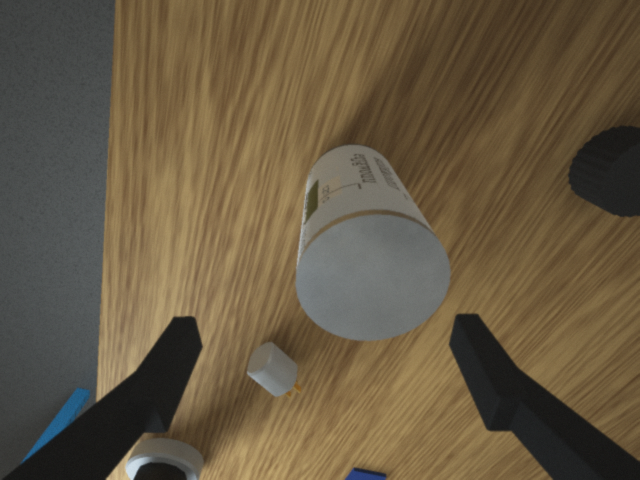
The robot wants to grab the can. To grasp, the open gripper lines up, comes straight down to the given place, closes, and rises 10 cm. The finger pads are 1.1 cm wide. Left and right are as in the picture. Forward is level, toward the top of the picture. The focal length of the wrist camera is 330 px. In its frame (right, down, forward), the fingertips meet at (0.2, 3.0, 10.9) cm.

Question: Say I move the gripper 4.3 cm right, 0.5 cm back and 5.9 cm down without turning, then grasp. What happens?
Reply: A finger hits the can on the way in.

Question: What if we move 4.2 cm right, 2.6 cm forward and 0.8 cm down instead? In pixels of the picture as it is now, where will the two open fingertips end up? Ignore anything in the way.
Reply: (326, 251) and (593, 248)

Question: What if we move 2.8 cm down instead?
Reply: (220, 282) and (426, 280)

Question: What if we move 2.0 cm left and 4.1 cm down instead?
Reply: (185, 263) and (373, 261)

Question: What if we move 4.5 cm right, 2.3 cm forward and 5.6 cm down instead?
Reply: (331, 202) and (518, 199)
